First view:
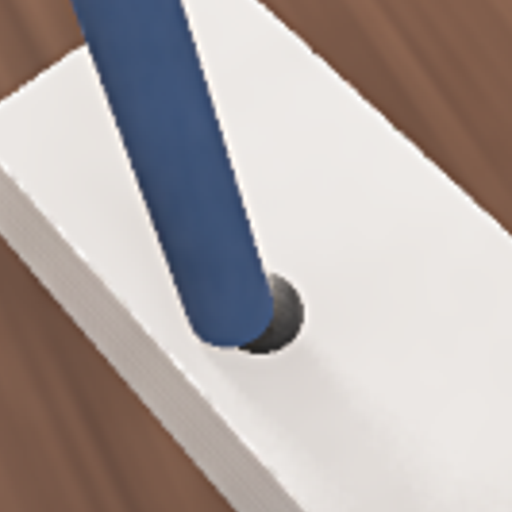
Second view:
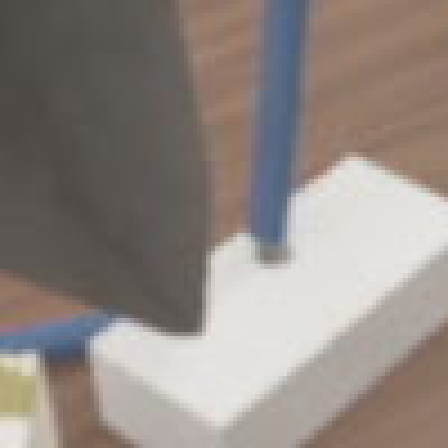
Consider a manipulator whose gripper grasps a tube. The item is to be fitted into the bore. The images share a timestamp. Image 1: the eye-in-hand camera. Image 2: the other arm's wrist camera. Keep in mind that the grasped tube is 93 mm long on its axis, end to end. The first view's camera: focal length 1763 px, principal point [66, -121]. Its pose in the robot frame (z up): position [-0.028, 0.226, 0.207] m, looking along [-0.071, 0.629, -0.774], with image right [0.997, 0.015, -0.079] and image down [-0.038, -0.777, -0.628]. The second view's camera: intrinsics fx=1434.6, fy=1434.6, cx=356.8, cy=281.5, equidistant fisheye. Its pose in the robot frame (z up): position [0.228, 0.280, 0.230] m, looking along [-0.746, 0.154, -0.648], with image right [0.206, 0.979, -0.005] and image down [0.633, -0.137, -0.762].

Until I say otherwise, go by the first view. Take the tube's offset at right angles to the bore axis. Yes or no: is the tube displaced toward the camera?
Yes

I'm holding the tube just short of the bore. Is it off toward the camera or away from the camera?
It's off toward the camera.

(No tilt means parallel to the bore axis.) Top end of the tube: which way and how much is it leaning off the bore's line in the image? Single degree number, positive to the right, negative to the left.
-10°

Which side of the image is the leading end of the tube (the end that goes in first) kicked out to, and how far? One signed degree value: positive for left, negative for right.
-10°

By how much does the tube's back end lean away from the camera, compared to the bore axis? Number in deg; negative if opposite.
+8

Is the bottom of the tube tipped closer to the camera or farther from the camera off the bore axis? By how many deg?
8° closer

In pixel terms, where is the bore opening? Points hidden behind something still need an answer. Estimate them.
[259, 311]

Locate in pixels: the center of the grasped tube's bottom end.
[230, 309]

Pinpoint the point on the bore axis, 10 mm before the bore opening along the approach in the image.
[259, 270]

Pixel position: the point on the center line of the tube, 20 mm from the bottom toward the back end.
[193, 199]

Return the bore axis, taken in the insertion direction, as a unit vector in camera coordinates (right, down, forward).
[0.08, 0.63, 0.77]

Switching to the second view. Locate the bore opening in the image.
[274, 253]

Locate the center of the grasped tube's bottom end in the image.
[266, 235]

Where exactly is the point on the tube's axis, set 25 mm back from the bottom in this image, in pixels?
[275, 134]

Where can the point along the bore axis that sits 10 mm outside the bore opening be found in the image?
[272, 219]

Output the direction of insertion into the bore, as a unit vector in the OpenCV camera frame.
[0.00, 0.76, 0.65]

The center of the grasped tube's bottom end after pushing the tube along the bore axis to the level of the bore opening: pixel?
[267, 245]

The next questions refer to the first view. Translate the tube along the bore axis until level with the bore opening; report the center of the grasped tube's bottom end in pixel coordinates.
[230, 321]

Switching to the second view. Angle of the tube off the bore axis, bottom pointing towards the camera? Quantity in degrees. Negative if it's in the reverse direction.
+11
